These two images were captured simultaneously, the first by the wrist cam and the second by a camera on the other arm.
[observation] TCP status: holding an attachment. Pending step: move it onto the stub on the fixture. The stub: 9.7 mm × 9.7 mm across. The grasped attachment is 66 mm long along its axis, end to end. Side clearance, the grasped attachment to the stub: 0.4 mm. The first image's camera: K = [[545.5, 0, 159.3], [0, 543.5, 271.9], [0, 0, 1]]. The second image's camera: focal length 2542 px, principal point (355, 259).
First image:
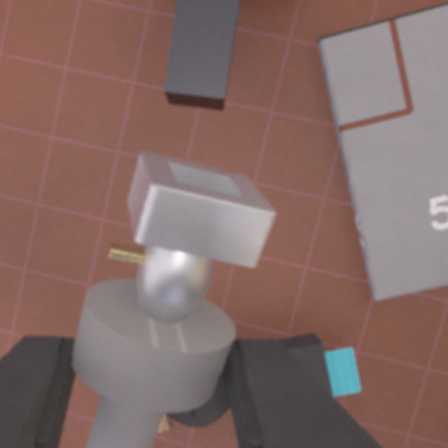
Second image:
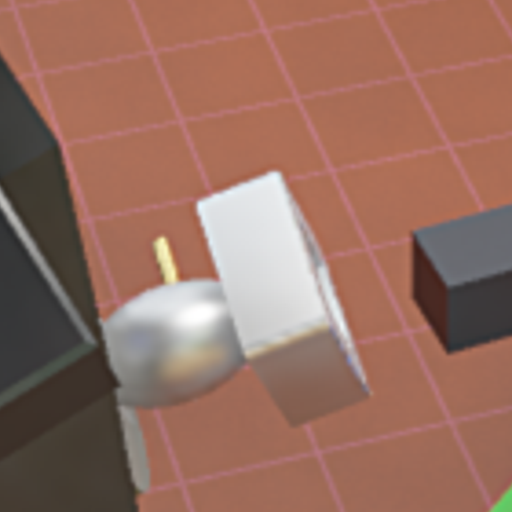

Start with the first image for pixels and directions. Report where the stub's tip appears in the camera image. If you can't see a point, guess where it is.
(195, 101)
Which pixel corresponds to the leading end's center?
(204, 179)
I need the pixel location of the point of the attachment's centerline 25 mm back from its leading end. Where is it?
(161, 315)
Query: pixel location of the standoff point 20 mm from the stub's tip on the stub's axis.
(177, 219)
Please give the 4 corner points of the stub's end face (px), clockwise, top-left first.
(163, 91), (224, 98), (223, 111), (169, 104)
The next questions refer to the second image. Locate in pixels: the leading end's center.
(325, 285)
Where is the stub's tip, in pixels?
(429, 292)
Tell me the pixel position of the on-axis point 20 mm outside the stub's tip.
(253, 342)
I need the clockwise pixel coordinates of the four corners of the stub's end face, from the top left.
(412, 230), (448, 287), (447, 355), (411, 298)
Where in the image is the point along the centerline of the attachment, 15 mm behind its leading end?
(189, 338)
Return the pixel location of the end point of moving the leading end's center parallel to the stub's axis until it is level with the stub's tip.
(445, 252)
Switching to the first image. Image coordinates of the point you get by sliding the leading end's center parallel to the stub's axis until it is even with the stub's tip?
(218, 92)
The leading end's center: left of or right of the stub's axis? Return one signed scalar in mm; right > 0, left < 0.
3.4
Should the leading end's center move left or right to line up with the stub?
left
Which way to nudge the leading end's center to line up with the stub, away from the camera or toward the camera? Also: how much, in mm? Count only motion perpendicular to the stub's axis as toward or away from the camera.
9.0 mm away
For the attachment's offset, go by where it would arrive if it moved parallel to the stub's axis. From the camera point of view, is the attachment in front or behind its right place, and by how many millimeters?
In front, 9.0 mm
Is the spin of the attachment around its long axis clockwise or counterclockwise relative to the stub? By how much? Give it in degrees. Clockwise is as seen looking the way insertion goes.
16° clockwise
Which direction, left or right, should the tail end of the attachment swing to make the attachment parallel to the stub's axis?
right
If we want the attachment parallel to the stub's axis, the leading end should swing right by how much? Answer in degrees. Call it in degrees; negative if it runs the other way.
-9
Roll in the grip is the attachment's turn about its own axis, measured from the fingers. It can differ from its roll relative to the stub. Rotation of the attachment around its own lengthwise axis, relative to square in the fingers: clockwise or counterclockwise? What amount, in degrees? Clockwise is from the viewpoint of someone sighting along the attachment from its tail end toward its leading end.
6° clockwise
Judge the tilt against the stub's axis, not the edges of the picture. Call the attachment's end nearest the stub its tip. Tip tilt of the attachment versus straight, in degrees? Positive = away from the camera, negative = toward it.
-18°
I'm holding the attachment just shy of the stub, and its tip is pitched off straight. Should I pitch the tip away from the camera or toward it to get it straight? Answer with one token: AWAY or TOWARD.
AWAY
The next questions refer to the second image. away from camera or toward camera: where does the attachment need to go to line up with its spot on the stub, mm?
away from camera, 8.9 mm
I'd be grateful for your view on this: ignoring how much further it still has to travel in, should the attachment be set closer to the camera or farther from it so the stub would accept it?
farther
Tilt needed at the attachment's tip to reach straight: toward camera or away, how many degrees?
Away, 19°
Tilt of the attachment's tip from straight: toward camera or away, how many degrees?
Toward, 19°
